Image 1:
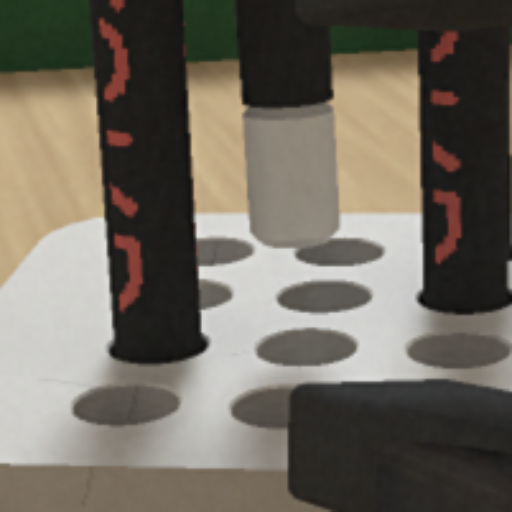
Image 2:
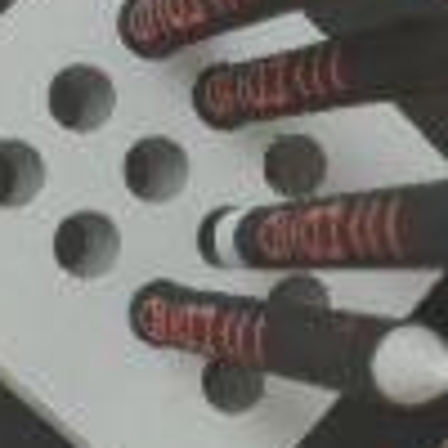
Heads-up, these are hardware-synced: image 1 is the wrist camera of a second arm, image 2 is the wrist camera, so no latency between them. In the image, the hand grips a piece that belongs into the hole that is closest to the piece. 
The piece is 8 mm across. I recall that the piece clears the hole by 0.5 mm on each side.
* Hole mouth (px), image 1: [306, 346]
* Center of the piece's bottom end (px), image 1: [295, 240]
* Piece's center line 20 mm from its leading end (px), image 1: [282, 14]
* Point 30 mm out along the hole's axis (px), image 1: [292, 15]
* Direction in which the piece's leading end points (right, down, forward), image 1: [0.06, 0.97, 0.21]
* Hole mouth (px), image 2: [230, 238]
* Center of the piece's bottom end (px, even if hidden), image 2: [243, 239]
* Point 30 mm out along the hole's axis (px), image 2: [299, 242]
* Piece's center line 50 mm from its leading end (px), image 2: [345, 231]
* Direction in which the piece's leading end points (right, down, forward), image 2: [-0.32, 0.03, 0.95]
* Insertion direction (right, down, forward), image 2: [-0.39, 0.00, 0.92]
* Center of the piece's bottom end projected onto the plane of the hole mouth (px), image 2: [222, 238]
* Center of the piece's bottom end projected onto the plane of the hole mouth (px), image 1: [300, 343]
